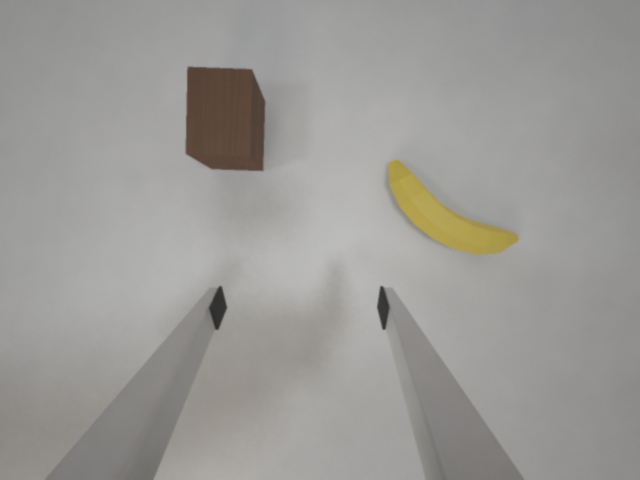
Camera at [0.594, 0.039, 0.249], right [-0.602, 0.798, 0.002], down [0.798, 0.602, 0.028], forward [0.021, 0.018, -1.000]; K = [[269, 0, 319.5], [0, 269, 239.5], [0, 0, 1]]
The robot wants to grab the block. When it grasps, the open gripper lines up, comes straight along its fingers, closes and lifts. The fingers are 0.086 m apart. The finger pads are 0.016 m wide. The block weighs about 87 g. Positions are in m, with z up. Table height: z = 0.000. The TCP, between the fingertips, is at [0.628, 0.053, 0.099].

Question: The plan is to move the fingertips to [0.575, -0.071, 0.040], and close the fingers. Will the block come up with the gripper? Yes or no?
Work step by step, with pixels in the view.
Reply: Open fingertips: [162, 127] and [275, 127]
Their height above the table: 0.040 m
Way in: clear.
The fingers overlap it by 0.015 m from their tips.
Width at the pads: 0.047 m
Once gripped, the pads press on it head-on.
Weight: about 87 g
Center of mass: [229, 124]
The pads can hold that.
Answer: Yes
